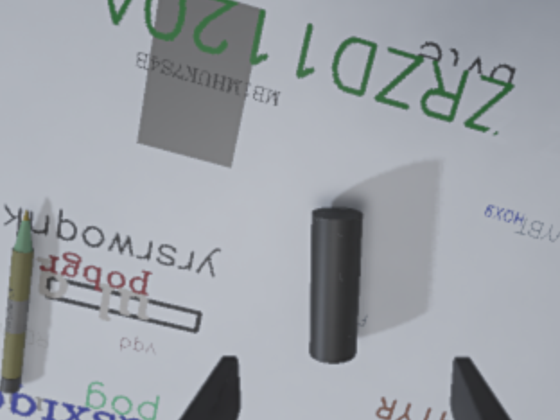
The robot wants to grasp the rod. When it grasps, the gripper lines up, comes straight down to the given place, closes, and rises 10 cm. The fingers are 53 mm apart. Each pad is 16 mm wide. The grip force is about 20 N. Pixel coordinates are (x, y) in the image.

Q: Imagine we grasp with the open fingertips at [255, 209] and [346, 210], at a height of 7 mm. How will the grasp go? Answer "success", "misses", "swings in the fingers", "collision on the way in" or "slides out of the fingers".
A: collision on the way in
